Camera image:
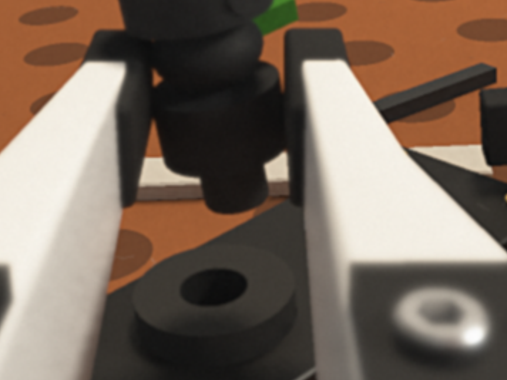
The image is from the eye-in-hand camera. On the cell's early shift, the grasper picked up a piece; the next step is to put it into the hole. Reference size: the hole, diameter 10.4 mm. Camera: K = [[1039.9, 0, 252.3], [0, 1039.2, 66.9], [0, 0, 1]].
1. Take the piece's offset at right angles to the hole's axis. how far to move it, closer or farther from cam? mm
farther, 7.0 mm
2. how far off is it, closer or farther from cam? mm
closer, 7.0 mm
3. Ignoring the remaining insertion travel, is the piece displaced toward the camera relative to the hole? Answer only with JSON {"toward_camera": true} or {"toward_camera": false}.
{"toward_camera": true}
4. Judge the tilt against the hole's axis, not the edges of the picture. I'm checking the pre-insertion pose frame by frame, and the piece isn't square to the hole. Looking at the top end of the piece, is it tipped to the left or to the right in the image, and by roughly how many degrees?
To the left, about 5°
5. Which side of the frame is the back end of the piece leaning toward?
Left
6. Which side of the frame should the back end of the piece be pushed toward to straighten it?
Right
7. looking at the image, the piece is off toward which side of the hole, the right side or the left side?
the right side
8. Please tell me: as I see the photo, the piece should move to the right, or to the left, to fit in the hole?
To the left
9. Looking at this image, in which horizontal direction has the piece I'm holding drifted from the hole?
To the right.
